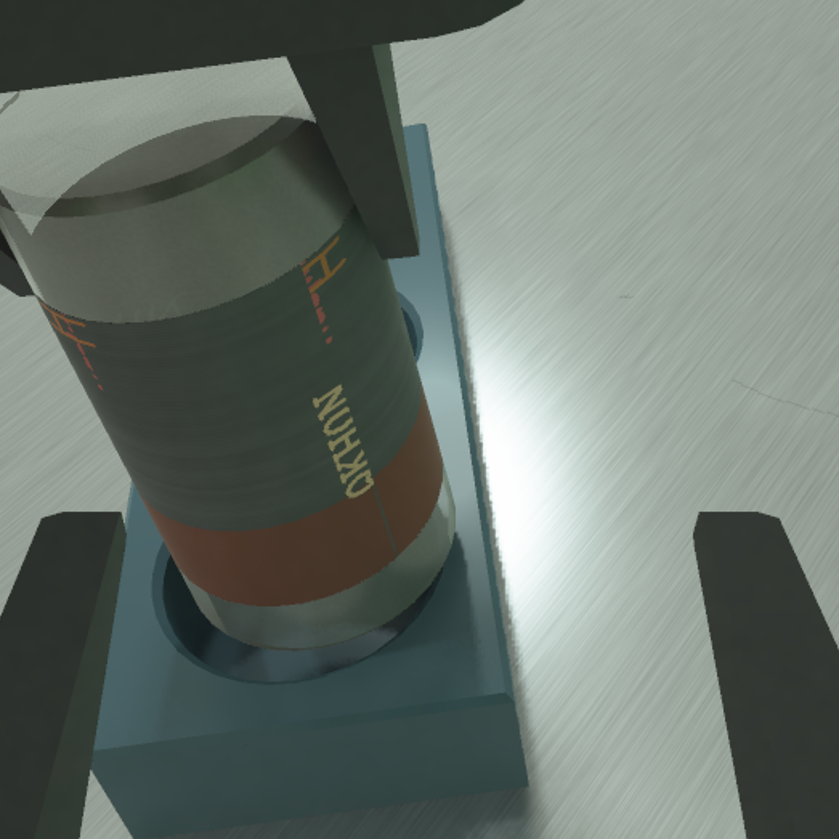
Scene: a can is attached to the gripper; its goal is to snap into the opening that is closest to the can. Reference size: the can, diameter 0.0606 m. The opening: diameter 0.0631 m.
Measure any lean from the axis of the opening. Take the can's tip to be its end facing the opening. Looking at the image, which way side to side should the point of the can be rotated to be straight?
Left
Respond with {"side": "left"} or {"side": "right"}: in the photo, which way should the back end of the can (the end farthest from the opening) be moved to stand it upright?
{"side": "right"}
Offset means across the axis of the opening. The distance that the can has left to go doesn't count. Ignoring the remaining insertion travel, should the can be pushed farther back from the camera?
Yes.
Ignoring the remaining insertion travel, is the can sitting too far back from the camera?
No.
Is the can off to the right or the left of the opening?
It's off to the right.
